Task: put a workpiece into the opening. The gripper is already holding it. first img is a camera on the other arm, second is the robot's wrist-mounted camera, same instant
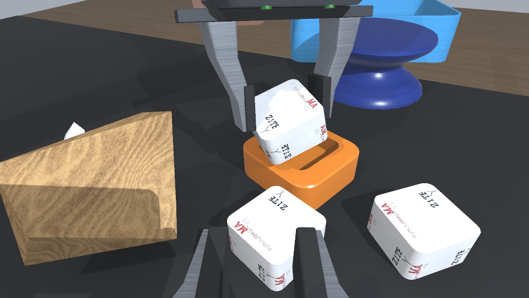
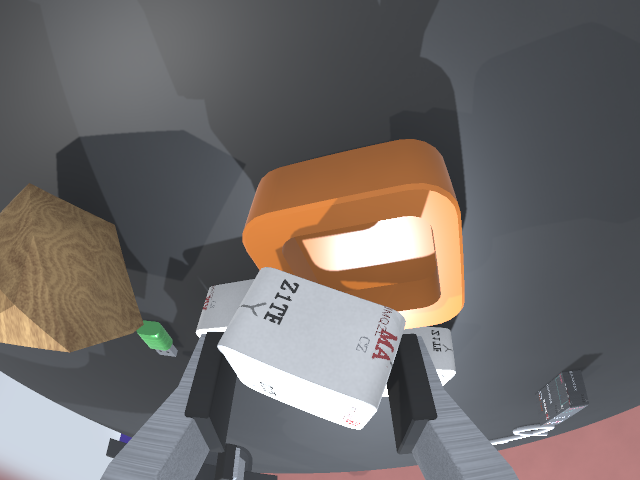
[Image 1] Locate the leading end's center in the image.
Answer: (288, 133)

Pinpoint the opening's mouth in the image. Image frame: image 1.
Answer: (299, 144)

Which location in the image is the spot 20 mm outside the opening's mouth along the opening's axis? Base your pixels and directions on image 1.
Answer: (300, 119)

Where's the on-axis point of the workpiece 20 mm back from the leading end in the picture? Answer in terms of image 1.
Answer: (281, 110)

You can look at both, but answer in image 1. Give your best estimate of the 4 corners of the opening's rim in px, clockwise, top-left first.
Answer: (256, 144), (297, 121), (343, 144), (301, 173)

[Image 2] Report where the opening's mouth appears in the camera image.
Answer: (367, 276)

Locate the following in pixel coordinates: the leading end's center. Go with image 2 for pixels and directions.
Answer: (328, 322)

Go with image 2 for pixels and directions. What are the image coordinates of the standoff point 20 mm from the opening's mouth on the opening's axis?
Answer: (367, 335)

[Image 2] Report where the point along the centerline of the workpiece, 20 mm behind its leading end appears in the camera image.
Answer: (300, 386)

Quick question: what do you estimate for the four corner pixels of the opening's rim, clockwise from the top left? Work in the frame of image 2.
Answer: (274, 240), (430, 211), (442, 304), (322, 320)

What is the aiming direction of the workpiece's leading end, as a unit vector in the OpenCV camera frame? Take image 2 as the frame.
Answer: [0.37, -0.74, 0.56]

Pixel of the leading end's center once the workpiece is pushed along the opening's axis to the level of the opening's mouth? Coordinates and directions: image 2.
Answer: (331, 281)

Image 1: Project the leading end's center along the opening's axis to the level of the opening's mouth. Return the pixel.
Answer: (287, 151)

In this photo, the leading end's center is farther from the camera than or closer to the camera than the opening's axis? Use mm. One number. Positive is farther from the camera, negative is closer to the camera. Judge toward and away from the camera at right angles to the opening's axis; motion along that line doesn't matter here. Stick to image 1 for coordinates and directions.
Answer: -8

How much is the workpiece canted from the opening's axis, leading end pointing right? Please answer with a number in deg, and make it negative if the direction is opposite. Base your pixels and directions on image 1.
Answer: 12

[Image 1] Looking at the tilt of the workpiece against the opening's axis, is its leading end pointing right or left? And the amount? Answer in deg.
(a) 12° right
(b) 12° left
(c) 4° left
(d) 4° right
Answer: a

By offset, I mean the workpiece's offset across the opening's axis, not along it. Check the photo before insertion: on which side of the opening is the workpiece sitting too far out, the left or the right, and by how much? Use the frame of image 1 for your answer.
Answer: The left, 7 mm

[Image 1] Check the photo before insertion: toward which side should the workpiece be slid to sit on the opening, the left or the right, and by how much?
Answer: The right, 7 mm

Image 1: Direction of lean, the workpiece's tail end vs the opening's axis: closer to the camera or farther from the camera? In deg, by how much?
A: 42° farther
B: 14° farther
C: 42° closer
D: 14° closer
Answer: D

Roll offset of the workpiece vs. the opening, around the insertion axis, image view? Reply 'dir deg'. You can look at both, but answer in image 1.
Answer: cw 21

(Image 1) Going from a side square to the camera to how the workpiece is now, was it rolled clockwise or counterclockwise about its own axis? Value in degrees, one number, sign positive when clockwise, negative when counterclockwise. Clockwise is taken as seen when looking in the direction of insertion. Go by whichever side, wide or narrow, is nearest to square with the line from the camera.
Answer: -14

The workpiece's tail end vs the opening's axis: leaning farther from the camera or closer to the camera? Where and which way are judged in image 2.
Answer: farther

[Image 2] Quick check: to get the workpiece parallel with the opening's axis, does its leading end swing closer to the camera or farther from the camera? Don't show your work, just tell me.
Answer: farther
